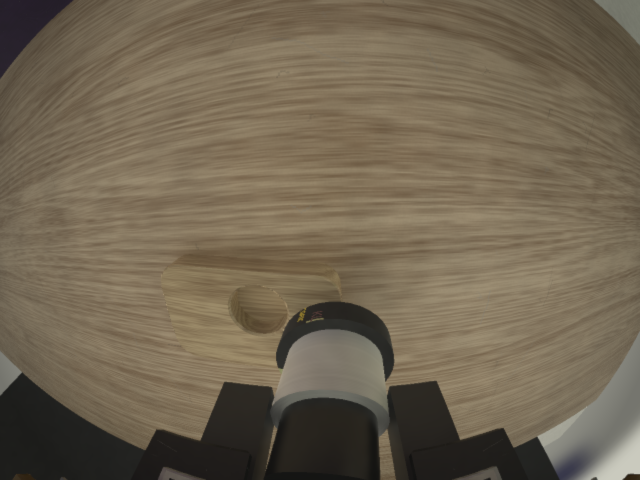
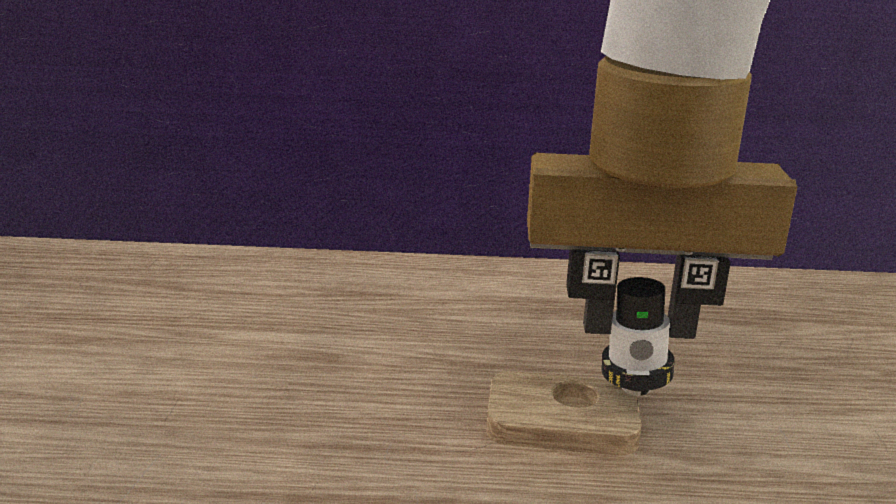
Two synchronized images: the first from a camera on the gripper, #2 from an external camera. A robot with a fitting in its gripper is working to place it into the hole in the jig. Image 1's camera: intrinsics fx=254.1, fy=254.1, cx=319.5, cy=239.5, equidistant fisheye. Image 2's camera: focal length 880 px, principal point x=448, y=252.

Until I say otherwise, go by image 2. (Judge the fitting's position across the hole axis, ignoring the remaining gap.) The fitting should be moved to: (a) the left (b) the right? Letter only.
a
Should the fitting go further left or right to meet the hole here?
left
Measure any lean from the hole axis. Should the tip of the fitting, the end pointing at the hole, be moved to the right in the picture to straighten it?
No
